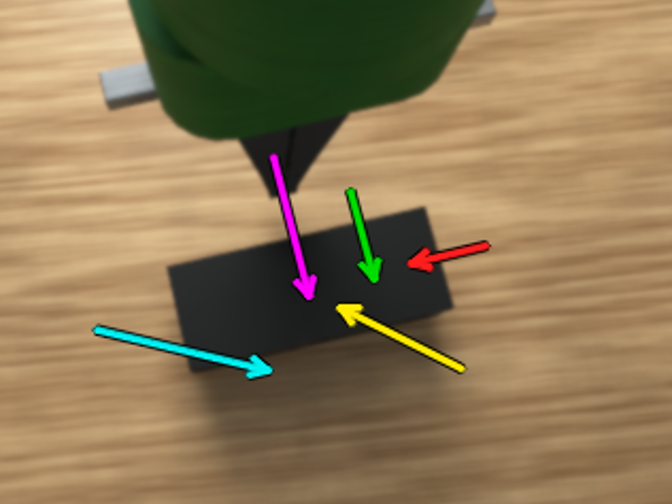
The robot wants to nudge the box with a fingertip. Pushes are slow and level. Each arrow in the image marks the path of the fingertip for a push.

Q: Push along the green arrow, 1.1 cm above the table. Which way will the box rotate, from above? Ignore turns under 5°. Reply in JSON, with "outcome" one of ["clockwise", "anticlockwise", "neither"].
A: {"outcome": "clockwise"}
